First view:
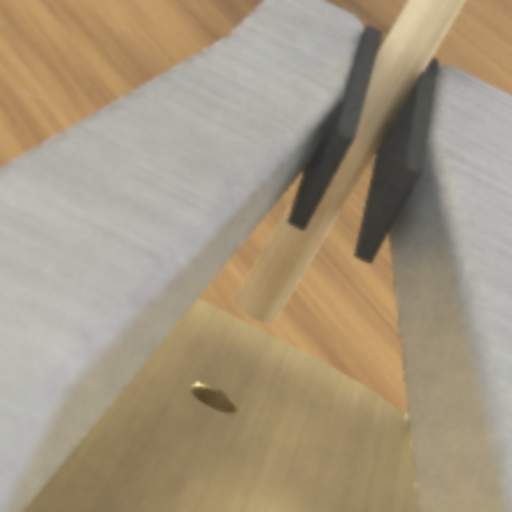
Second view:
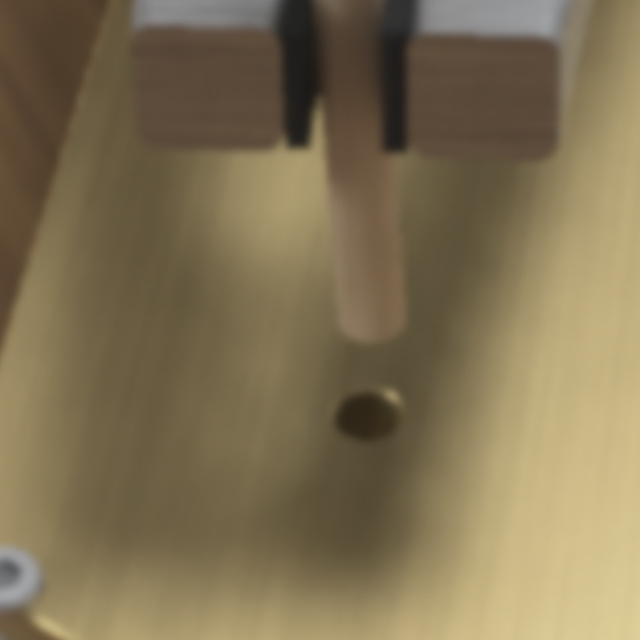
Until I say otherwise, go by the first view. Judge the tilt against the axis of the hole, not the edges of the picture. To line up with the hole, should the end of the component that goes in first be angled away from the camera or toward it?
toward

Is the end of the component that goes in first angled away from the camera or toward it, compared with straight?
away

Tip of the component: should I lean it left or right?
Right.

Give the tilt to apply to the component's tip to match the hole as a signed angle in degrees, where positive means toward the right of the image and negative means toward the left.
+3°

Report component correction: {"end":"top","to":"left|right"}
{"end":"top","to":"left"}
